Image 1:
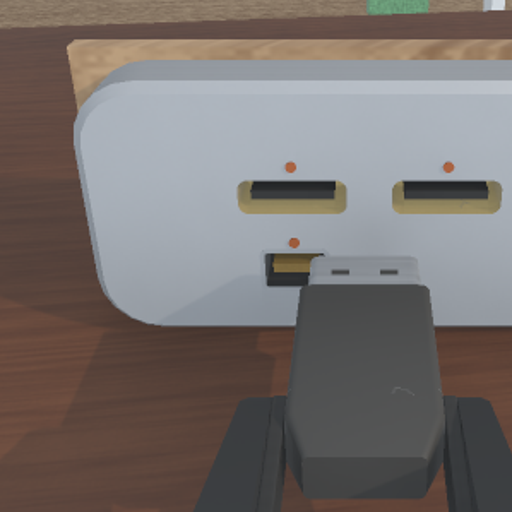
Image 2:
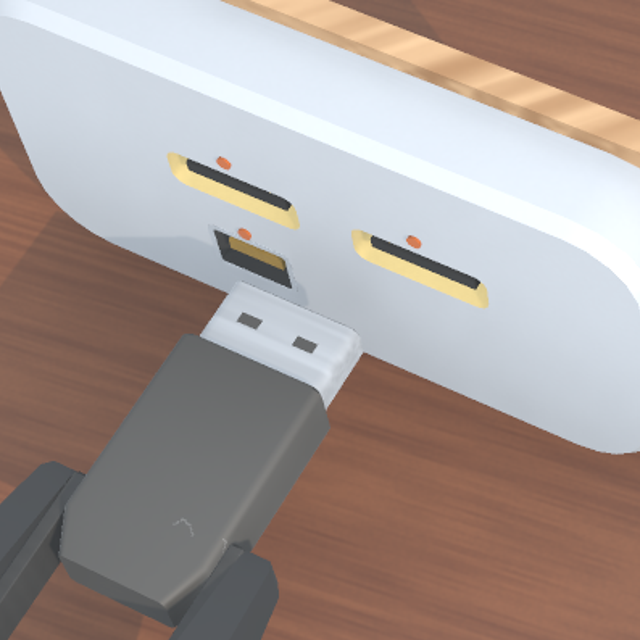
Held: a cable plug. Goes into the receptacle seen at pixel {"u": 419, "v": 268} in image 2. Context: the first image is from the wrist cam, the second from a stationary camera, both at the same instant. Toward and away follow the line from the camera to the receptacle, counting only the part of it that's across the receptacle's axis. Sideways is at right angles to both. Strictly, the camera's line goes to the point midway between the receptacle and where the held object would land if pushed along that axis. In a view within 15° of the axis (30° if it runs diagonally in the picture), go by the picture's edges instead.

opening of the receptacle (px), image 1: (446, 197)
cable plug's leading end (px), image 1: (364, 270)
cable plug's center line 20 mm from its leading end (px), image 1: (364, 345)
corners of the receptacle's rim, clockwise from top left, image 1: (392, 180), (503, 180), (500, 214), (391, 214)
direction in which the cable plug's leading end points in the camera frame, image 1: [0.00, -0.43, 0.90]
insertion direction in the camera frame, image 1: [0.00, -0.43, 0.90]
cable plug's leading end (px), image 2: (300, 316)
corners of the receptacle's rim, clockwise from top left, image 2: (349, 225), (486, 282), (489, 312), (355, 256)
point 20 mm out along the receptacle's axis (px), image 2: (341, 390)
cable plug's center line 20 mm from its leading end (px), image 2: (221, 435)
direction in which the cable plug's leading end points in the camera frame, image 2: [0.46, -0.79, 0.40]
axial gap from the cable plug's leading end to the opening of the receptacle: 7.8 mm
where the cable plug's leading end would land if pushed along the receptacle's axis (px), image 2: (330, 271)
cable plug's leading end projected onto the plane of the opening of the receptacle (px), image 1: (364, 245)

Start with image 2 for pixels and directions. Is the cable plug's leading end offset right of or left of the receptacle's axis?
left

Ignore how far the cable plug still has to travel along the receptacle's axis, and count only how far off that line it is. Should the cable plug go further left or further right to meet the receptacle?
right

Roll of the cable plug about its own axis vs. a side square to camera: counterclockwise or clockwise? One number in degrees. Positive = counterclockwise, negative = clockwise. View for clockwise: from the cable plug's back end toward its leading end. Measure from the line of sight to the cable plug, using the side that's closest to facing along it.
25

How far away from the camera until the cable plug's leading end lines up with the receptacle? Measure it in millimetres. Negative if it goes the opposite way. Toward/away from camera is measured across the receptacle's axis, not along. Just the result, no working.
-15.4

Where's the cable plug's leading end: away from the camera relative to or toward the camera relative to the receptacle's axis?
away

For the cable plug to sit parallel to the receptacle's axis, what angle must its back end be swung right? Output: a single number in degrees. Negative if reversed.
0

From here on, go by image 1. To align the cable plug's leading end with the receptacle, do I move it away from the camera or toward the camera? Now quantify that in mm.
8.8 mm toward

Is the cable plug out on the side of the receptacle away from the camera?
Yes
